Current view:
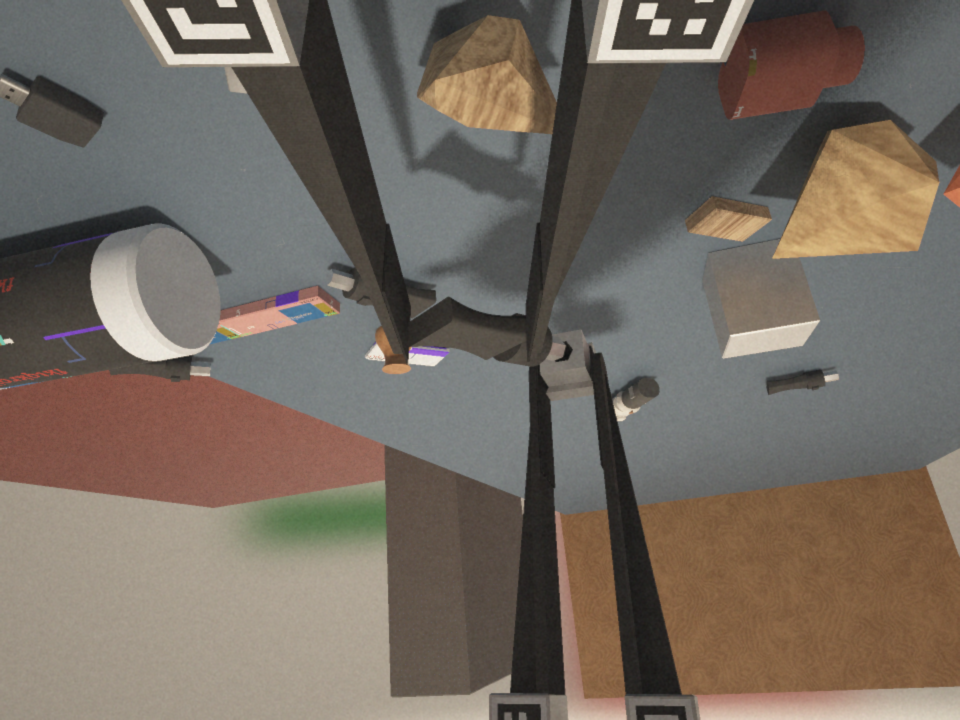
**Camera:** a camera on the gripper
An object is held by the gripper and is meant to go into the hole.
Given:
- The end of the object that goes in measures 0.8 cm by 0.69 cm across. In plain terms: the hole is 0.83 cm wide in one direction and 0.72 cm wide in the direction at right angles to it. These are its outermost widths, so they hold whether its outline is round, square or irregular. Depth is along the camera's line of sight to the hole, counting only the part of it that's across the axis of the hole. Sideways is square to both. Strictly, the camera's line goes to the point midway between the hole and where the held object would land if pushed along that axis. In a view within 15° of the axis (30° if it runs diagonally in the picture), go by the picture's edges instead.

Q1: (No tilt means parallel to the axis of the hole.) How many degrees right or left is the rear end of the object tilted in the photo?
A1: 32.5° left.
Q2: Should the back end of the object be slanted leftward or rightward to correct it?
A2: It should be slanted rightward.
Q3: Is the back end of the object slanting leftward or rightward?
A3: It slants leftward.
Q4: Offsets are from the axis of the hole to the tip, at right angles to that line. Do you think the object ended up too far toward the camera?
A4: Yes
